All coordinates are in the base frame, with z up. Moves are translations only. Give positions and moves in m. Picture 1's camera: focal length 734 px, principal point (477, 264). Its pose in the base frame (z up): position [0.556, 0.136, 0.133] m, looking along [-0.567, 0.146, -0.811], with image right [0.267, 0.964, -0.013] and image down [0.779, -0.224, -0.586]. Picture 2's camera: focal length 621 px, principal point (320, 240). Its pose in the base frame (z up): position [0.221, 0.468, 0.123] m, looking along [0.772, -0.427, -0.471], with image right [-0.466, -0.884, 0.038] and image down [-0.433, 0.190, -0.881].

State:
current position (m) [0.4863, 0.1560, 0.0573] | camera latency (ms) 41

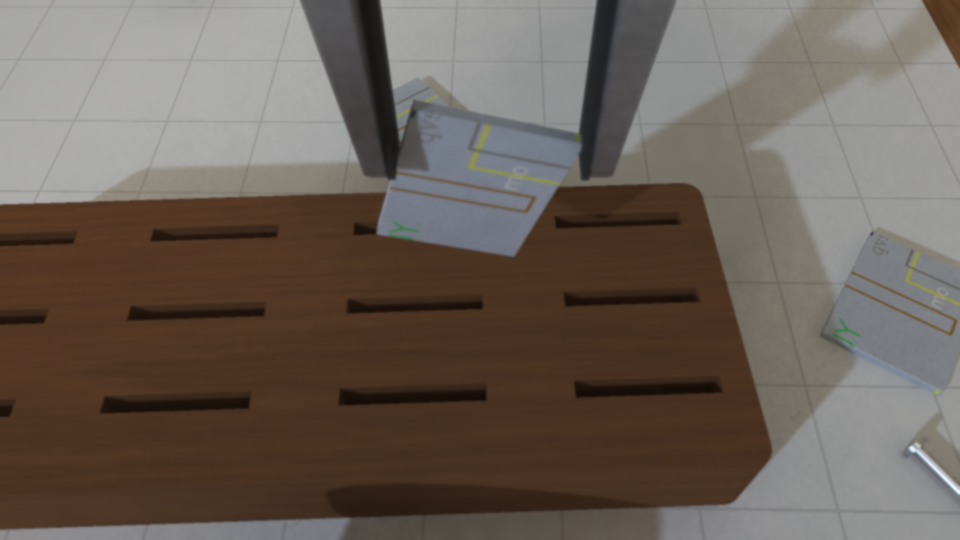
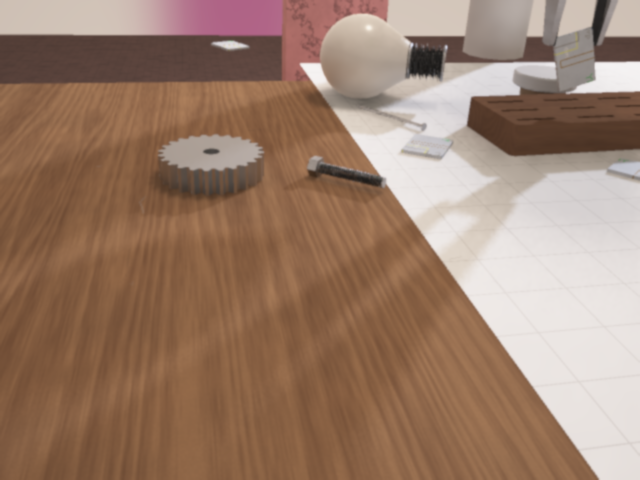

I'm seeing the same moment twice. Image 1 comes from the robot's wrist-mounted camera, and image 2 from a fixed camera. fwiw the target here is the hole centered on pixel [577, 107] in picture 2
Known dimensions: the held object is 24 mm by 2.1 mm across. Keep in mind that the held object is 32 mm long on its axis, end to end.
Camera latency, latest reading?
41 ms
